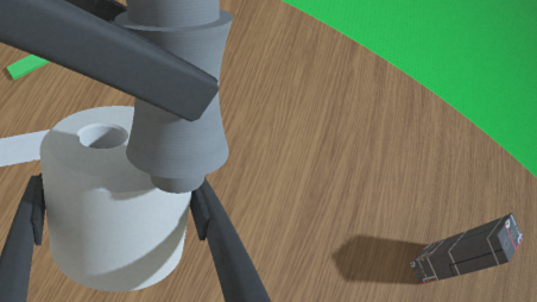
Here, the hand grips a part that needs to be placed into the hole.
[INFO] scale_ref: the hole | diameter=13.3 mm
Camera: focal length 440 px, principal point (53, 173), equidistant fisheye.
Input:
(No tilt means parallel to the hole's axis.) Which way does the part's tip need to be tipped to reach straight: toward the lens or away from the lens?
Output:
Away from the lens, by 1.6°.
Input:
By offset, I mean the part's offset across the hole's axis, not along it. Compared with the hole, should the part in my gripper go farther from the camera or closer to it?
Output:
It should go farther from the camera.
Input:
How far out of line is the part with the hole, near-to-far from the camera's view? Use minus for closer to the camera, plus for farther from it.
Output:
-23 mm
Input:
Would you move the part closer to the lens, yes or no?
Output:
No
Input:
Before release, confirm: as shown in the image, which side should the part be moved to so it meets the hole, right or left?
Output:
Left
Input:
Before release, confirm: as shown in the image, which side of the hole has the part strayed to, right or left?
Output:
Right
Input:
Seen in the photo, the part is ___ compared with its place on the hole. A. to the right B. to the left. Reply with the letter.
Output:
A
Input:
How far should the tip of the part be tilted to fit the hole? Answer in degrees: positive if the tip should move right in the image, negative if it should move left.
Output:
-4.5°
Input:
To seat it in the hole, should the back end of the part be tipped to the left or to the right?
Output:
right
